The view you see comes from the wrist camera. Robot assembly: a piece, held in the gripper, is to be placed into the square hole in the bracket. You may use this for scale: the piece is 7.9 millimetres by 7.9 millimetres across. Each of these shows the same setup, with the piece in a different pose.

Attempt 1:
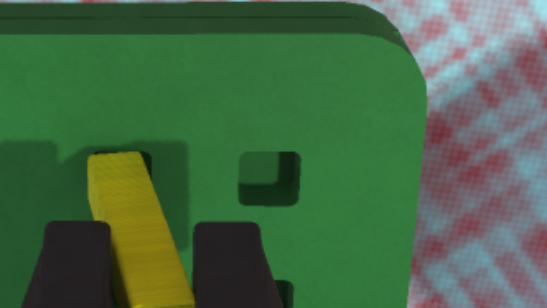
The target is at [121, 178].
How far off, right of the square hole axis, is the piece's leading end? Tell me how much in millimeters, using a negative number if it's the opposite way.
-1
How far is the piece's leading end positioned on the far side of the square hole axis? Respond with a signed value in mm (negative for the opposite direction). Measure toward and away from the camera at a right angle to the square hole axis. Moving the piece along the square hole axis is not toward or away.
-1
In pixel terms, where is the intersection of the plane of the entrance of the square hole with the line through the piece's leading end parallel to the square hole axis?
[114, 169]

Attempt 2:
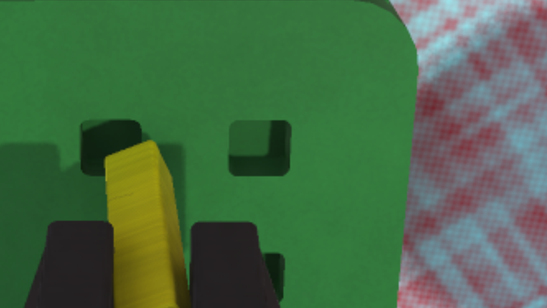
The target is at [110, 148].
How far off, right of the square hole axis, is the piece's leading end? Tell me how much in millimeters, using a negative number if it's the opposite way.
4
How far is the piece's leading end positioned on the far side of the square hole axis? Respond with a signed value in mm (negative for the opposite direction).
2
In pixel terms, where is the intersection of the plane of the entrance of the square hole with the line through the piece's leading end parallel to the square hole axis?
[138, 161]

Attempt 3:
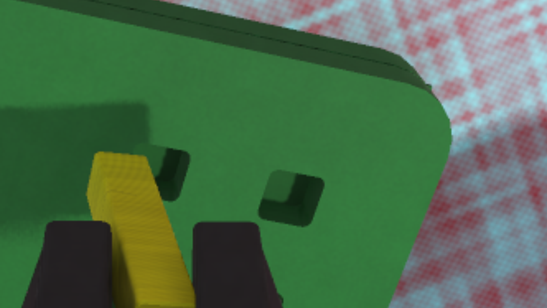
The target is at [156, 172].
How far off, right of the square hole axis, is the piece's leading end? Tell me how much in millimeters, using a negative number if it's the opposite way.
-6
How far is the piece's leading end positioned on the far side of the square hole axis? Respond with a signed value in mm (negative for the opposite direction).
-5
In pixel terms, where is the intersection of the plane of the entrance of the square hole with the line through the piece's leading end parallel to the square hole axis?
[113, 150]

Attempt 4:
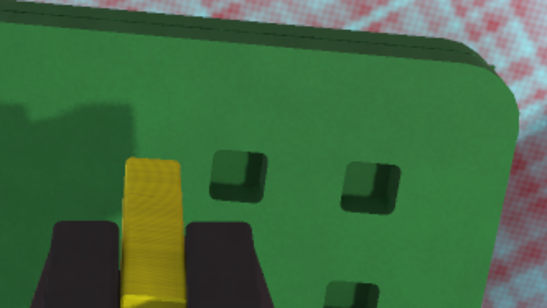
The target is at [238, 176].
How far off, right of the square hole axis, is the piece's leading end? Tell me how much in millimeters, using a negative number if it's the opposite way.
-13
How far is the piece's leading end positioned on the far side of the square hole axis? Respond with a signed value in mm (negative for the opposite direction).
-9
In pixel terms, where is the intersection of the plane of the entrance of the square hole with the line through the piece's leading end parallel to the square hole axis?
[151, 134]

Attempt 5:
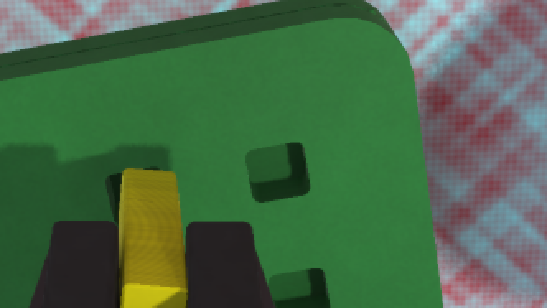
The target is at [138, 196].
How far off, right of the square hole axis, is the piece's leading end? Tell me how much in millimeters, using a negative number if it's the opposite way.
1
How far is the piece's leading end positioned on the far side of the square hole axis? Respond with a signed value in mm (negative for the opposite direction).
-4
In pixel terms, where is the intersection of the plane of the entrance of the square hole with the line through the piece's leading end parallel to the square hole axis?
[147, 172]

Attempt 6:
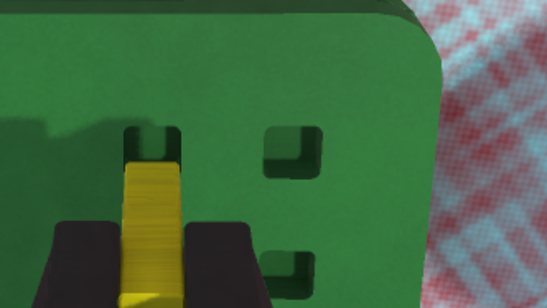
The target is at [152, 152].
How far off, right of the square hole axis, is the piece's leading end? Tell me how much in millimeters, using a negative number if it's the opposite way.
0
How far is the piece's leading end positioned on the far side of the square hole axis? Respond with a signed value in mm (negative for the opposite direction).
0
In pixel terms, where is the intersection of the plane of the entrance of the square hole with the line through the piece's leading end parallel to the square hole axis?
[152, 152]

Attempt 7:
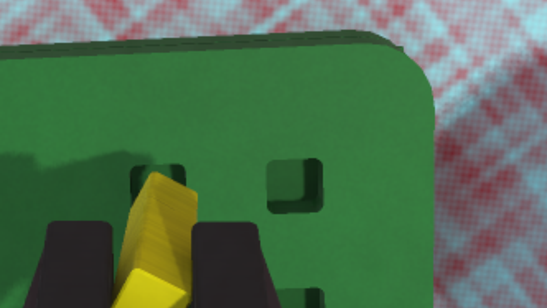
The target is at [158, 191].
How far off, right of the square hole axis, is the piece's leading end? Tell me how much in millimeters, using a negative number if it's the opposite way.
1
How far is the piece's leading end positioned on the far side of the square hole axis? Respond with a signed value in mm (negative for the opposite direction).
-3
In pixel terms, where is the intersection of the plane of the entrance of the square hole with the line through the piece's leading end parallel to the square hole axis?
[163, 175]

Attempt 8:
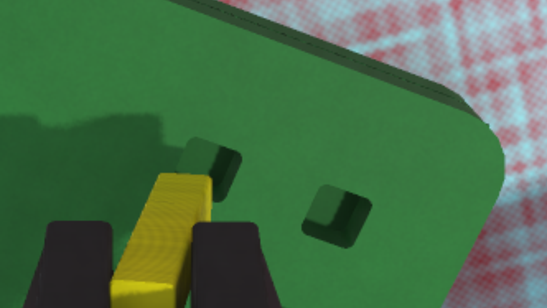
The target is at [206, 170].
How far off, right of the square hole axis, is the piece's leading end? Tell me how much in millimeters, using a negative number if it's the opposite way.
-4
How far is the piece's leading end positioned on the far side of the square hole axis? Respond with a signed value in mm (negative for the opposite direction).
0
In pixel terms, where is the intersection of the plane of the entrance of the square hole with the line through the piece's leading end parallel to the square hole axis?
[181, 176]
